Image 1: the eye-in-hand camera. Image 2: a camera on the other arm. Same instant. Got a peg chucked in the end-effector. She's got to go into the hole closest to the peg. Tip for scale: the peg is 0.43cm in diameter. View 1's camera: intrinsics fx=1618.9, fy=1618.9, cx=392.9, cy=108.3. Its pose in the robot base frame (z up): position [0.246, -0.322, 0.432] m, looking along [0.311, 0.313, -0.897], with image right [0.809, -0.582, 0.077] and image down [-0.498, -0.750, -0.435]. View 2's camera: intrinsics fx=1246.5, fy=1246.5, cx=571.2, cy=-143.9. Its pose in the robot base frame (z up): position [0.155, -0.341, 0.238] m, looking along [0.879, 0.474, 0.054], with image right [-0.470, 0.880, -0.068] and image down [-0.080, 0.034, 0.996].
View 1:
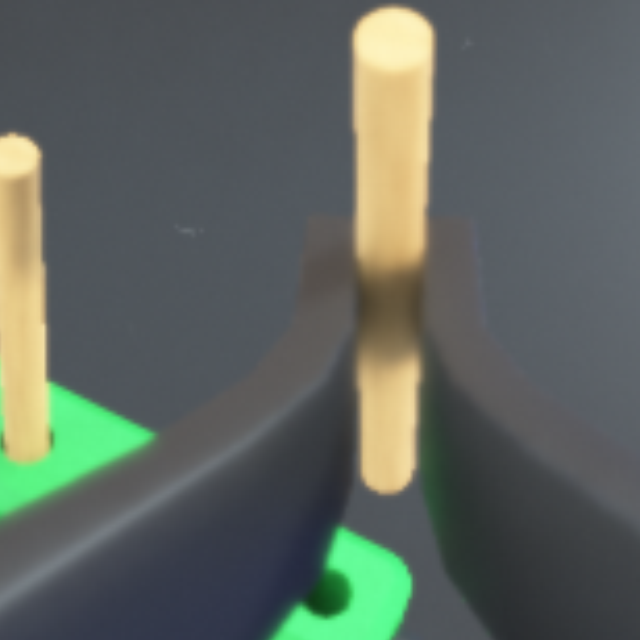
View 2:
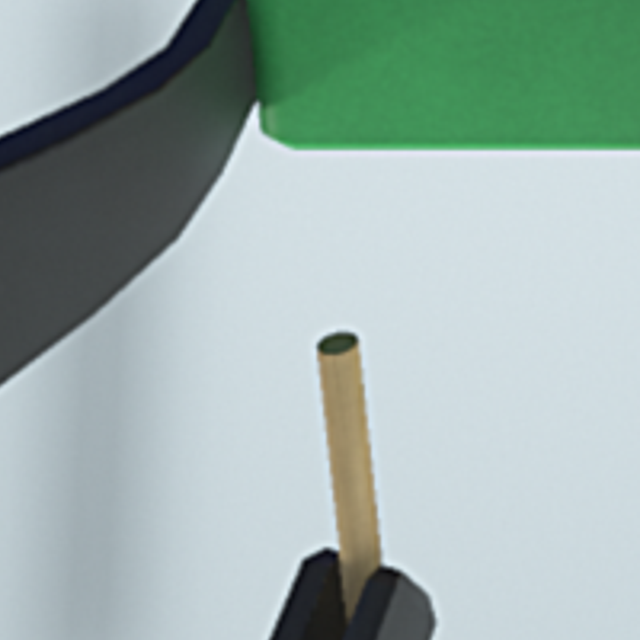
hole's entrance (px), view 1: (325, 591)
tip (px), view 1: (387, 468)
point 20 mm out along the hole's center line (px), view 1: (349, 490)
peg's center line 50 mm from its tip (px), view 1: (392, 135)
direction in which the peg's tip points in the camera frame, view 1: [-0.01, 0.58, 0.81]
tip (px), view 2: (337, 343)
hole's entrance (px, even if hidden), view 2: (348, 119)
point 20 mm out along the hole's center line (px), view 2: (360, 296)
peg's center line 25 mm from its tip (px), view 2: (361, 562)
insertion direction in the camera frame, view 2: [0.00, -0.94, -0.33]
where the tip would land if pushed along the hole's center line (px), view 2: (320, 118)
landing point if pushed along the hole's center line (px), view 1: (351, 602)

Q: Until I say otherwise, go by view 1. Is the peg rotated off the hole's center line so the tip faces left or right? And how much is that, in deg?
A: right, 6 degrees

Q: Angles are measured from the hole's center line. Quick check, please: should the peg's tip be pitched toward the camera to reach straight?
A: Yes

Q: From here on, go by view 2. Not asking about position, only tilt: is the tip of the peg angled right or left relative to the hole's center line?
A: left
